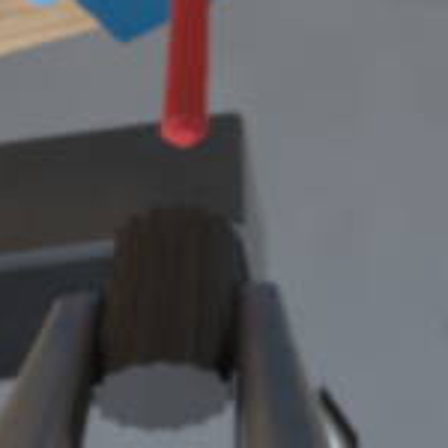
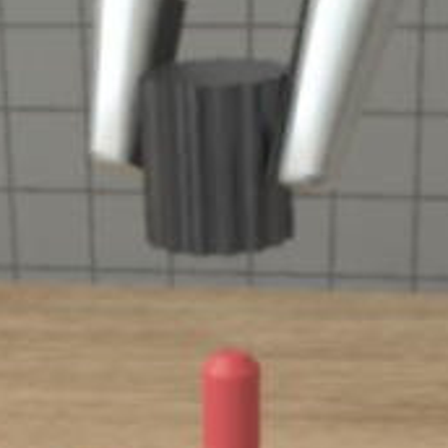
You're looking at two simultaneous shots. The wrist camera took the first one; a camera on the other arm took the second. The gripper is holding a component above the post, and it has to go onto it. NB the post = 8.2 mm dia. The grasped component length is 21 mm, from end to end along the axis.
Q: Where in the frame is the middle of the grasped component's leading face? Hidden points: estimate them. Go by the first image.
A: (175, 240)
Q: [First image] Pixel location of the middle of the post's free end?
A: (183, 138)
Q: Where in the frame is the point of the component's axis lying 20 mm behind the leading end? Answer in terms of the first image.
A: (163, 386)
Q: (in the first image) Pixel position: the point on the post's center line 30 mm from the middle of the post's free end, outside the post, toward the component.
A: (174, 327)
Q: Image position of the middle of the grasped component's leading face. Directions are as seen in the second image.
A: (220, 236)
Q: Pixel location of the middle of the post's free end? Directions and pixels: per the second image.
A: (230, 353)
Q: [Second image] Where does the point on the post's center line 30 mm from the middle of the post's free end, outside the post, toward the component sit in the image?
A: (228, 133)
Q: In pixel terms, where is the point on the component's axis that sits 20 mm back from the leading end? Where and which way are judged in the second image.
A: (215, 82)
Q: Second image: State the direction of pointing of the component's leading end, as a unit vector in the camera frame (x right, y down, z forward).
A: [0.05, 0.90, 0.43]
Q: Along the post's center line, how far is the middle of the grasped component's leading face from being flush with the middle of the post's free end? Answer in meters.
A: 0.0167 m
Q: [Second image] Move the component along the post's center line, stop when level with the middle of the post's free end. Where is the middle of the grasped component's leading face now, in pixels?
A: (221, 356)
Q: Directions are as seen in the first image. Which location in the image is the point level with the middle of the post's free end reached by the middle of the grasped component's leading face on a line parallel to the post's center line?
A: (180, 144)
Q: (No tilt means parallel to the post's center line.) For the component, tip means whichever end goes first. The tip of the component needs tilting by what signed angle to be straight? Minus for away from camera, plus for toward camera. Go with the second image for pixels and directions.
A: -2°
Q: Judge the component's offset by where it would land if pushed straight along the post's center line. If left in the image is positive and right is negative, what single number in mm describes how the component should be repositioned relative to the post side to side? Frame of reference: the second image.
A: -1.3 mm
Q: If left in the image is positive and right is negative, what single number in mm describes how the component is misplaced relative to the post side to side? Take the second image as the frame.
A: +1.3 mm
